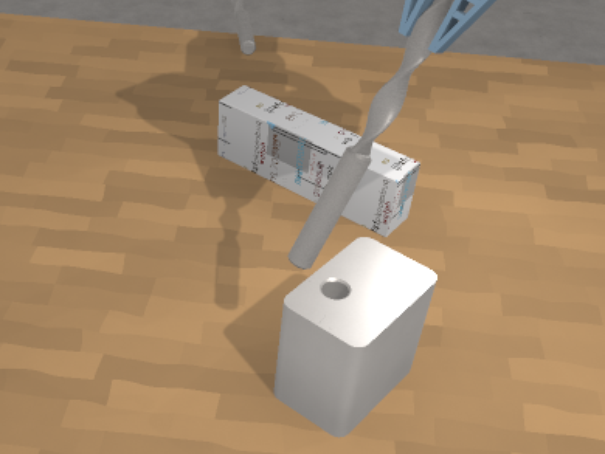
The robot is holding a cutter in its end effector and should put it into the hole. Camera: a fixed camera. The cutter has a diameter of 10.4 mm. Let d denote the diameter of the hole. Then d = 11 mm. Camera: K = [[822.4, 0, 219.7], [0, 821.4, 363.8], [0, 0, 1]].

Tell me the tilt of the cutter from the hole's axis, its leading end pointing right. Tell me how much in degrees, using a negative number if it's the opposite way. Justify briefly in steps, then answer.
Leading end at [298, 263]
50 mm back along its center line: [361, 150]
If it were straight, that would be at [311, 154]
The difference has a component of 48.3 px right
At about 2.83 px/mm, that's 48.3 / 2.83 = 17.1 mm
Its top leans asin(17.1 / 50) = 20° that way, so its leading end points left
Answer: -20
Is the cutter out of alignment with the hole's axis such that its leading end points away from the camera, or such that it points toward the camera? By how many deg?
toward, 17 degrees
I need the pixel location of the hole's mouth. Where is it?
[335, 288]
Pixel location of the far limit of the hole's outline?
[336, 279]
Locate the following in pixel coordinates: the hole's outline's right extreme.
[349, 290]
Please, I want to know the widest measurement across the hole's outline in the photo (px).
28 px
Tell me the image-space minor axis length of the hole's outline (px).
18 px
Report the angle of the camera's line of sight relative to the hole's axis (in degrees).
48 degrees
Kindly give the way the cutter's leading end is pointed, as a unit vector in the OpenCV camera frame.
[-0.41, 0.75, 0.52]
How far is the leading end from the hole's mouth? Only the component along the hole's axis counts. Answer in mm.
10.3 mm
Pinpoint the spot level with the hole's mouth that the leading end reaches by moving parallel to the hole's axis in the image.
[296, 282]
